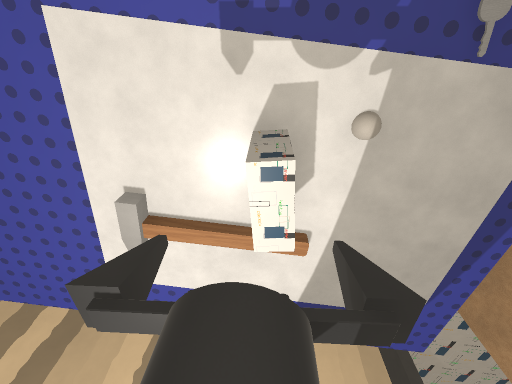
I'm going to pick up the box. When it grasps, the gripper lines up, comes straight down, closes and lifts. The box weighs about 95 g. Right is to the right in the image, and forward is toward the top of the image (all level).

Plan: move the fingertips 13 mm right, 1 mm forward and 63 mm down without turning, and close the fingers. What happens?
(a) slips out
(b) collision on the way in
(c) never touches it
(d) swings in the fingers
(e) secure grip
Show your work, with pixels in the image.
Open fingertips: (210, 189) and (331, 192)
Their height above the table: 104 mm
Way in: clear.
Between the pads: nothing. They close 5 mm short of it.
Answer: c
